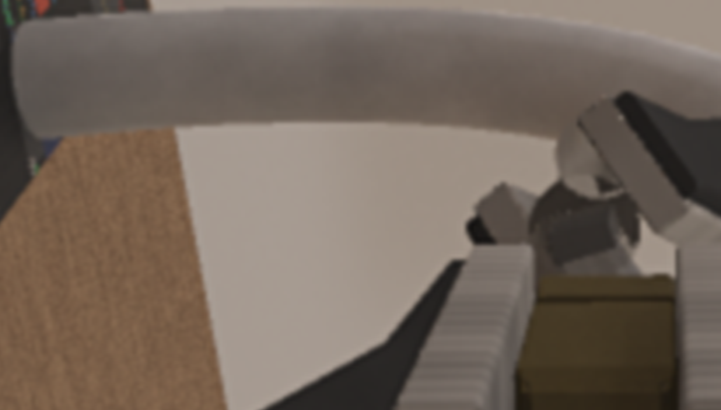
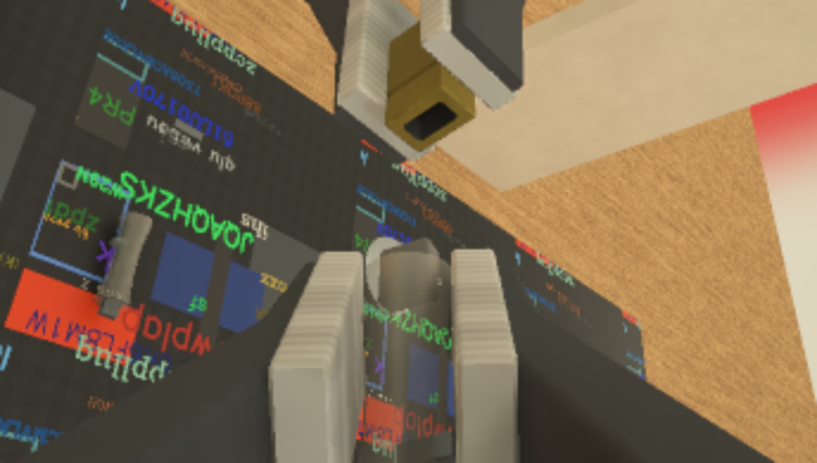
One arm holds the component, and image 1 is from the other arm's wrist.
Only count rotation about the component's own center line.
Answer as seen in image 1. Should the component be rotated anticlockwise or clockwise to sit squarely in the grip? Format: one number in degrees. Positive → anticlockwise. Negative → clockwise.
23

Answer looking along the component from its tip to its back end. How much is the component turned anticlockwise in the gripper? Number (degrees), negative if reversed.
-23

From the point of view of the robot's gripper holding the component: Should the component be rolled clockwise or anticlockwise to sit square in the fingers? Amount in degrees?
23° clockwise

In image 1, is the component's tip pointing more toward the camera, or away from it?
Toward

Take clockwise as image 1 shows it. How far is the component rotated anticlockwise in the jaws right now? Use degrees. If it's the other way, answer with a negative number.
-23
